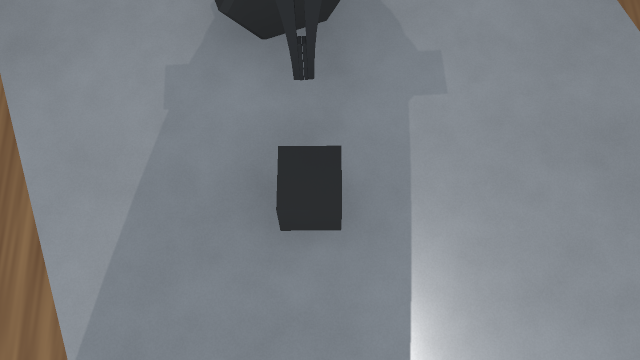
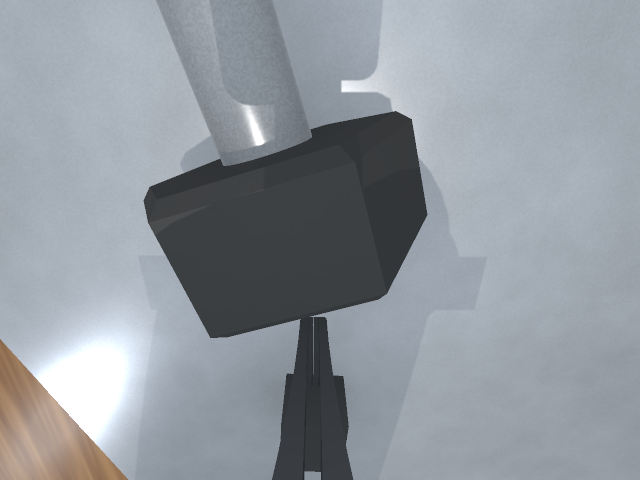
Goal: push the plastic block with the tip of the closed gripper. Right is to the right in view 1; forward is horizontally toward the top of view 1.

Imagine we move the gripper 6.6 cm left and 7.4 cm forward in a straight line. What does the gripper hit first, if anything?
The dumbbell
